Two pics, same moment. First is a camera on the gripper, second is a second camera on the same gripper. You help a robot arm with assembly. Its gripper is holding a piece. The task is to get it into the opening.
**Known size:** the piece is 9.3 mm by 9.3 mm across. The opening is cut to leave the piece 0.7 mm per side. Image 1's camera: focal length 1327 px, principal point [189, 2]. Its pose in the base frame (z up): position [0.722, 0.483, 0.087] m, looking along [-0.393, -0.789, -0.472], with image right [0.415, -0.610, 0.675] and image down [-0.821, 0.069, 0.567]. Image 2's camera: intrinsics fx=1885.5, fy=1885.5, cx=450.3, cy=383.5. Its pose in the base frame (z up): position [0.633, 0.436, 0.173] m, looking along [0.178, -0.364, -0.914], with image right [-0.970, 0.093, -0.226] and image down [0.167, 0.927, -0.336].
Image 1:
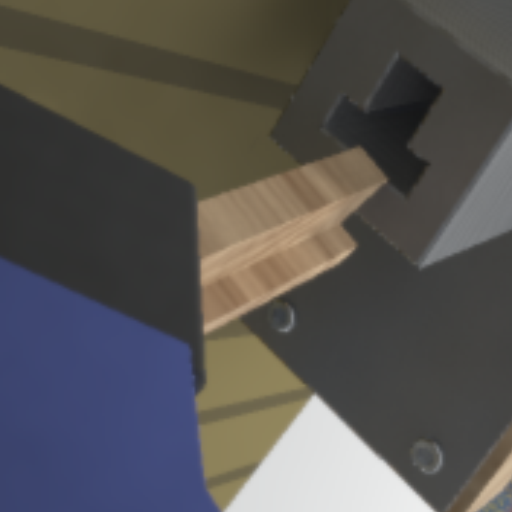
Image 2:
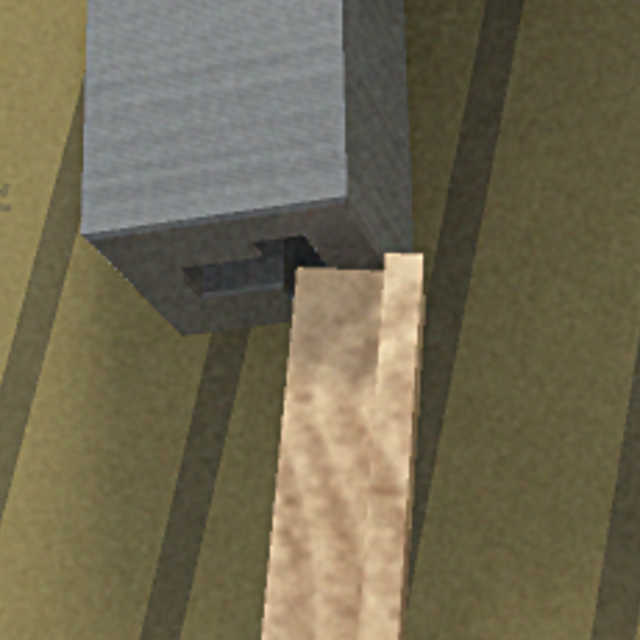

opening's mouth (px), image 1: [390, 118]
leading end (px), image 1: [340, 194]
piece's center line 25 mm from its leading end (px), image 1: [218, 244]
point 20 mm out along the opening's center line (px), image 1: [276, 142]
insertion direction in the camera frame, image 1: [0.59, -0.03, 0.81]
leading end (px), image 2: [361, 283]
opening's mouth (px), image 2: [256, 274]
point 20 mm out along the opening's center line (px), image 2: [259, 526]
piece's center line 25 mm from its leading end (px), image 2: [336, 599]
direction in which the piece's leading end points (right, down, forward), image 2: [0.05, -0.90, 0.44]
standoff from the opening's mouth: 2.1 mm
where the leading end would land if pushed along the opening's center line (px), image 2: [360, 257]
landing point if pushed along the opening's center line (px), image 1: [351, 190]
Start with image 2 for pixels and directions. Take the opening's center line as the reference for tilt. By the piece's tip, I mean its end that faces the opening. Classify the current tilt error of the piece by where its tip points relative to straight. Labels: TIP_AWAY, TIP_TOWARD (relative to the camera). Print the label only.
TIP_AWAY
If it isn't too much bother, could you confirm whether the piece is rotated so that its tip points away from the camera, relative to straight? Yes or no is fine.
Yes
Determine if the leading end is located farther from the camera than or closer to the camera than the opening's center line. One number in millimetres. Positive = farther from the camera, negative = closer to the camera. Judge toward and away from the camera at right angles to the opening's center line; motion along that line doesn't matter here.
-2.9
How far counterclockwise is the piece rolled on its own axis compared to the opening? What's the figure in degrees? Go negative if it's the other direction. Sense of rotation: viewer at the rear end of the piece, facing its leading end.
-13
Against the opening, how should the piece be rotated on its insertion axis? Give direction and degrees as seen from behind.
Anticlockwise 13°
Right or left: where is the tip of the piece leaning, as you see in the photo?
right
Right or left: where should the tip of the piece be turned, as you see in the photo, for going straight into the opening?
left
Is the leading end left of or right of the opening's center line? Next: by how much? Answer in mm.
right, 7.9 mm
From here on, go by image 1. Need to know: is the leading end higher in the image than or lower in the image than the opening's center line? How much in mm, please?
lower, 5.7 mm
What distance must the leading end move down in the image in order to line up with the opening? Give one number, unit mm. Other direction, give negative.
-5.7
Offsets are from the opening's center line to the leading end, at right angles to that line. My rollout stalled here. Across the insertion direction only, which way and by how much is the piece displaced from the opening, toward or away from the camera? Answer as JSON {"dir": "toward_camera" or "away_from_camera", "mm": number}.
{"dir": "away_from_camera", "mm": 6.1}
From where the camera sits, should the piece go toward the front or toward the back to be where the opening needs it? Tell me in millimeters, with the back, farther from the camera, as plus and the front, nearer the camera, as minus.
-6.1 mm
